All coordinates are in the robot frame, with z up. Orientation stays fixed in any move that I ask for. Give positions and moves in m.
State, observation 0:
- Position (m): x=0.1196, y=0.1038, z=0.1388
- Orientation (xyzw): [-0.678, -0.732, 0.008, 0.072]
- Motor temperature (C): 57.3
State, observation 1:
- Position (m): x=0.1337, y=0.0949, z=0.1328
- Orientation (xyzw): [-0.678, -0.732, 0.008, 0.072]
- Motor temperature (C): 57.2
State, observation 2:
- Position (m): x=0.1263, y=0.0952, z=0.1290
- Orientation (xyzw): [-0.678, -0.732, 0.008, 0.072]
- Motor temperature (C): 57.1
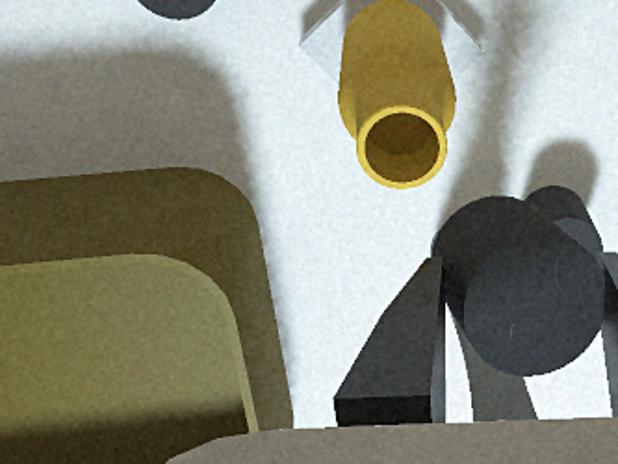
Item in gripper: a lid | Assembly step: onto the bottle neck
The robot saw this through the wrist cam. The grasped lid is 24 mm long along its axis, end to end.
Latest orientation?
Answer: [-0.678, -0.732, 0.008, 0.072]

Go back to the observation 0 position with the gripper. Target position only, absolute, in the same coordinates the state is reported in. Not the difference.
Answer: x=0.1196, y=0.1038, z=0.1388
